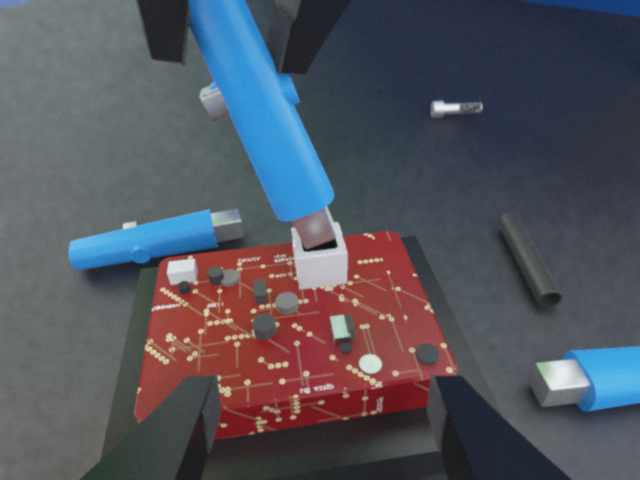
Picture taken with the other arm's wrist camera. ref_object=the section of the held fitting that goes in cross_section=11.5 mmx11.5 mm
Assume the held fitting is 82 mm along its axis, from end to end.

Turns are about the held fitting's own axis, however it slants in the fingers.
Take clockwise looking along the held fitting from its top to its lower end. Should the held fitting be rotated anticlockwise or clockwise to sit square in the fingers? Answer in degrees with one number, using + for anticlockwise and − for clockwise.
21
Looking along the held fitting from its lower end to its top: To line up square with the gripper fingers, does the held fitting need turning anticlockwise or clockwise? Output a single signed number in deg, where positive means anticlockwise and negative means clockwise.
-21
